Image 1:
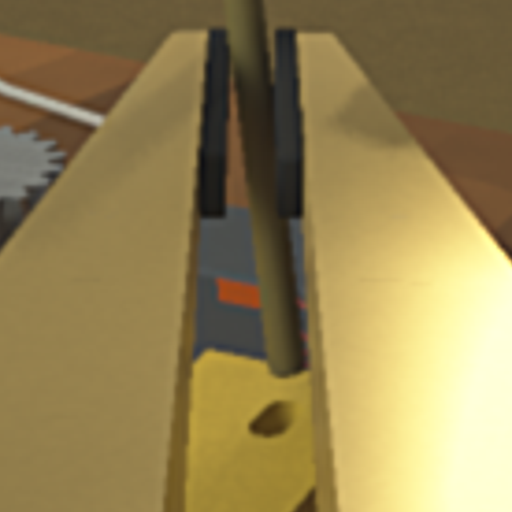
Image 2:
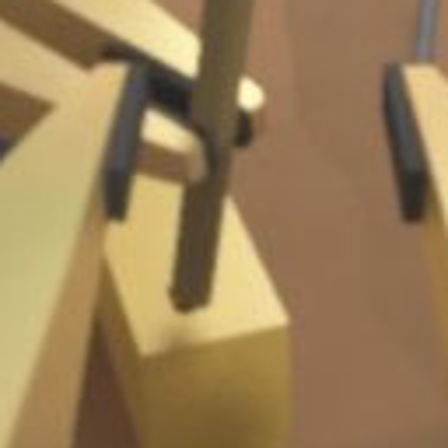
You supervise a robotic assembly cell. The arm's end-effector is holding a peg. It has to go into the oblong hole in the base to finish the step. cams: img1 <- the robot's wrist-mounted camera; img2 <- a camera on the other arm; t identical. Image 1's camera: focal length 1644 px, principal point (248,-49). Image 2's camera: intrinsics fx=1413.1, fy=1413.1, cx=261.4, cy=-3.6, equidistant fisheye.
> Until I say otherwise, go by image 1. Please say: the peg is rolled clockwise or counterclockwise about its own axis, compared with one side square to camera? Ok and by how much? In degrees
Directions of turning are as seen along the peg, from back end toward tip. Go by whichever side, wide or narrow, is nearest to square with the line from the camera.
2° clockwise
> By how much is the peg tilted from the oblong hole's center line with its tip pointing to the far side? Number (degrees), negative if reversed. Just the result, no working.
-7
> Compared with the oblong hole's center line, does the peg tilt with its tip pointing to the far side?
No
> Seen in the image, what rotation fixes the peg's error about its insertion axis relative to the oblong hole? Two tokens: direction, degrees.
clockwise 28
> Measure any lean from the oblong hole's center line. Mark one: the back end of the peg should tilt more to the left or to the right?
right
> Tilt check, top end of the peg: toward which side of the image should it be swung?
Right
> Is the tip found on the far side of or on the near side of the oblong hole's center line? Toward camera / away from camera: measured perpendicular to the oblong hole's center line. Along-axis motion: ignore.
Far side
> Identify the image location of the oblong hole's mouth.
(276,418)
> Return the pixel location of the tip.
(287,364)
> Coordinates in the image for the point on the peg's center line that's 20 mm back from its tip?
(265,180)
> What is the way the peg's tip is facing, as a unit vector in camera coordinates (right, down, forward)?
[0.12, 0.99, 0.13]
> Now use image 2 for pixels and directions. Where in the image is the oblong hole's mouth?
(182,297)
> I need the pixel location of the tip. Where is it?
(190,294)
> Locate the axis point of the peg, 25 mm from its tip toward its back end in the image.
(206,171)
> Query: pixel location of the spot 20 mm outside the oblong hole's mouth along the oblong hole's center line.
(176,199)
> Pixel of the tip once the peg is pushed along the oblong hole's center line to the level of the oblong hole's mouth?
(191,313)
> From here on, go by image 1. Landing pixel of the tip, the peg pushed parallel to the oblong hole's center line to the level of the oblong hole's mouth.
(289,400)
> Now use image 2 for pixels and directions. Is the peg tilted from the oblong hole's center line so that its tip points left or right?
Left
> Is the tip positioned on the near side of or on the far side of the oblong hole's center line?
Near side
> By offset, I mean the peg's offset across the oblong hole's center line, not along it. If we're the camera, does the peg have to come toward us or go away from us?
away from us
